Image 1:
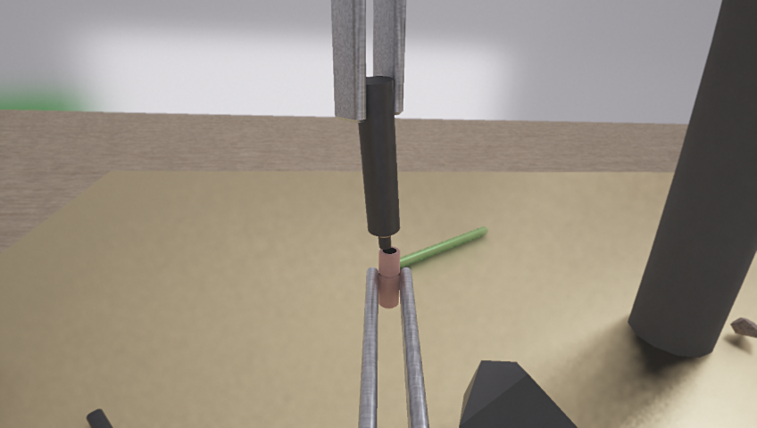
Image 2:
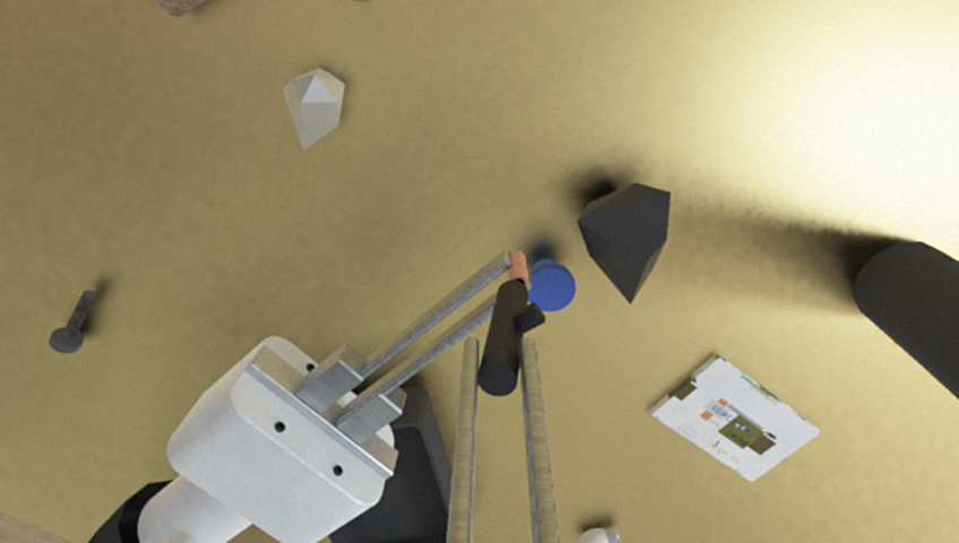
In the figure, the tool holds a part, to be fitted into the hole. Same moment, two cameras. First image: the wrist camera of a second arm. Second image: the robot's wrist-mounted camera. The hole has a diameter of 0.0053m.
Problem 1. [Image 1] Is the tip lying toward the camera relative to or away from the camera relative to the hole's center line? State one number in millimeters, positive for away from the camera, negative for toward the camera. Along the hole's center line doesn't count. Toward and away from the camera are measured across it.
-0.6

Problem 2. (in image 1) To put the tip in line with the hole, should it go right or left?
right

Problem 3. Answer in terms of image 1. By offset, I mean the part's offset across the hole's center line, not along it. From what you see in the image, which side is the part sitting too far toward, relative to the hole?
The left

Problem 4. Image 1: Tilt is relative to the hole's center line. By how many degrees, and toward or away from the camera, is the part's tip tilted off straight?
6 degrees, away from the camera.

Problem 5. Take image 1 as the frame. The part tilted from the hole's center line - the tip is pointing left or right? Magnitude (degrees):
right, 4°

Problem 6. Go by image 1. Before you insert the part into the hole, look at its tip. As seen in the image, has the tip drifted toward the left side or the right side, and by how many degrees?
The right side, 4 degrees
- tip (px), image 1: (385, 246)
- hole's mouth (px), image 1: (389, 250)
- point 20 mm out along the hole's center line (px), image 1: (390, 200)
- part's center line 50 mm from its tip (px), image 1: (375, 112)
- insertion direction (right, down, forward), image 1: [-0.01, 0.92, 0.40]
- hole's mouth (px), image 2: (518, 284)
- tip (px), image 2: (514, 284)
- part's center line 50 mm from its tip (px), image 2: (500, 360)
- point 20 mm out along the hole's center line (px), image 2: (520, 309)
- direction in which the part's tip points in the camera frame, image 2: [0.14, -0.44, 0.89]
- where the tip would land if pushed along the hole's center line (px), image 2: (514, 282)
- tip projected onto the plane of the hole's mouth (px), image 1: (385, 251)

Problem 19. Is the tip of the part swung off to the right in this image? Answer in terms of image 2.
Yes.
